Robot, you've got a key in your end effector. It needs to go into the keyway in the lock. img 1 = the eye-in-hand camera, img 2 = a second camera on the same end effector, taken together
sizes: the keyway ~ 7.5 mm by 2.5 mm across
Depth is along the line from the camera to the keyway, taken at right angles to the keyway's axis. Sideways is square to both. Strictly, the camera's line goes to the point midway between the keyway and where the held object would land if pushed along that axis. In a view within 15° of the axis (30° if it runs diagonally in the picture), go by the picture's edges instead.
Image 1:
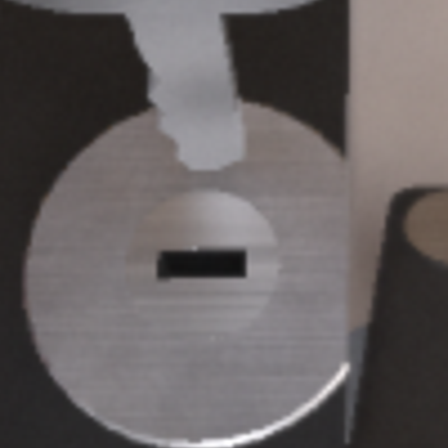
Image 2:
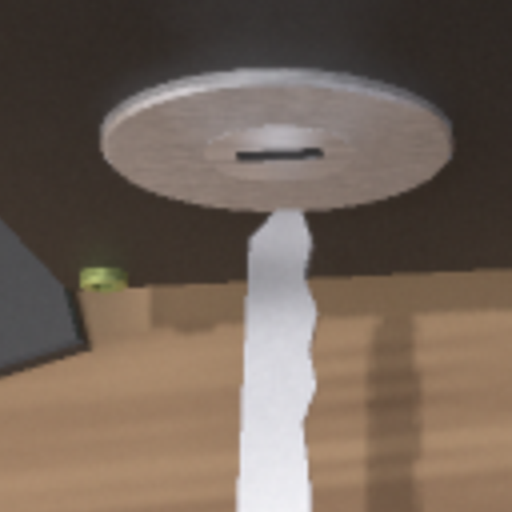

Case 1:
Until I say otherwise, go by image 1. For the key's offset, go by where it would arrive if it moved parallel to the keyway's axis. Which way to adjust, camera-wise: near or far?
Near.
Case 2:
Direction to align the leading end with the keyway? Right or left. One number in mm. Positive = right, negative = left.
-4
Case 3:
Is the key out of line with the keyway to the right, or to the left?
right
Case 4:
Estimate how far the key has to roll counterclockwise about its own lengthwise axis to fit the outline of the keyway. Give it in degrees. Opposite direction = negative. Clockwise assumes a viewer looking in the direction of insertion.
0
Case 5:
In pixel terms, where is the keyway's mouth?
(202, 264)
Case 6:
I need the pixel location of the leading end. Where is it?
(205, 158)
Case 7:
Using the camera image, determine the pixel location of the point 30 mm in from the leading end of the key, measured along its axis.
(171, 13)
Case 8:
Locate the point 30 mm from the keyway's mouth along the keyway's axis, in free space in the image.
(146, 140)
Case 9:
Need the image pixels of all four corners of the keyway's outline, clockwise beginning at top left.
(158, 250), (247, 249), (246, 278), (157, 279)
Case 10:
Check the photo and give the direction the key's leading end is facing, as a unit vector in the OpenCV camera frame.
[0.00, 0.42, 0.91]
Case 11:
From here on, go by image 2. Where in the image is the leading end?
(290, 212)
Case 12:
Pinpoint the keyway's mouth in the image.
(280, 154)
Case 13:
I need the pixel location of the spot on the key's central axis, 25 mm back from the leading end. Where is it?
(280, 481)
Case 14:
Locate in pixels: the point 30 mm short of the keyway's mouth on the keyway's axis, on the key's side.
(284, 494)
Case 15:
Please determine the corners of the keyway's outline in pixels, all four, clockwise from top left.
(234, 151), (321, 147), (324, 158), (239, 162)
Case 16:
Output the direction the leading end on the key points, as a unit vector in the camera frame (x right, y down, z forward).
[0.00, -0.96, 0.27]
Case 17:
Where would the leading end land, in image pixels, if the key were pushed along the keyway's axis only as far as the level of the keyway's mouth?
(290, 188)
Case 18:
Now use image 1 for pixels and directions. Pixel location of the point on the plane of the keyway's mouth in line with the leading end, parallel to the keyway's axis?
(208, 167)
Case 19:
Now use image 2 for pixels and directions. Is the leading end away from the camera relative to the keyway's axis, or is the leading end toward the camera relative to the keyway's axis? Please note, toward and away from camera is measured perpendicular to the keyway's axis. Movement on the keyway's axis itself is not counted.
Away
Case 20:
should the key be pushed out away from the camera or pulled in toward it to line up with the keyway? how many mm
pulled in toward the camera, 8 mm
